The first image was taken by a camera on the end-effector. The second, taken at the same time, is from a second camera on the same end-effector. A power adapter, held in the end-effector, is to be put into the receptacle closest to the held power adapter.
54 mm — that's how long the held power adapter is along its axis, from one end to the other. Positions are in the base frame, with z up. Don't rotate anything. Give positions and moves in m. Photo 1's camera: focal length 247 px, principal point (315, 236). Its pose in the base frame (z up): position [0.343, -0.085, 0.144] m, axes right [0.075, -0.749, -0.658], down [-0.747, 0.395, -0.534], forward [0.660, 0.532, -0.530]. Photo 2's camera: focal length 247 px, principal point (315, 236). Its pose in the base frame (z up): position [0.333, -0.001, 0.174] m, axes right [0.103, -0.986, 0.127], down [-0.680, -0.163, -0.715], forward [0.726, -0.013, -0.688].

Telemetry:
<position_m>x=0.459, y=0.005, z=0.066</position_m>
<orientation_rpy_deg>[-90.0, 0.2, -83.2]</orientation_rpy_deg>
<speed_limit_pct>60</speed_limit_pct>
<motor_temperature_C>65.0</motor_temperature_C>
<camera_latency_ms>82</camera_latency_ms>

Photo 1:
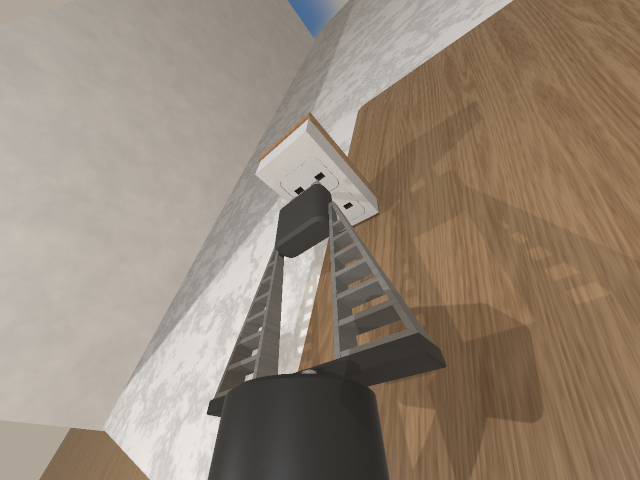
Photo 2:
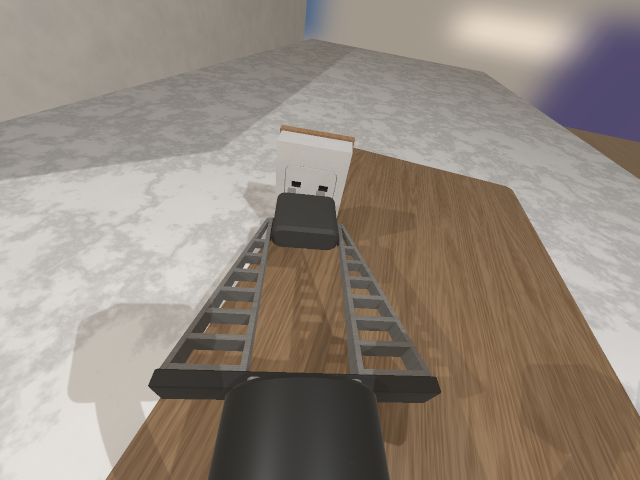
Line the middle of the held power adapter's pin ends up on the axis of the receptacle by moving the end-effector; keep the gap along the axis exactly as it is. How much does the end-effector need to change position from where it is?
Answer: x=0.000, y=-0.002, z=-0.002
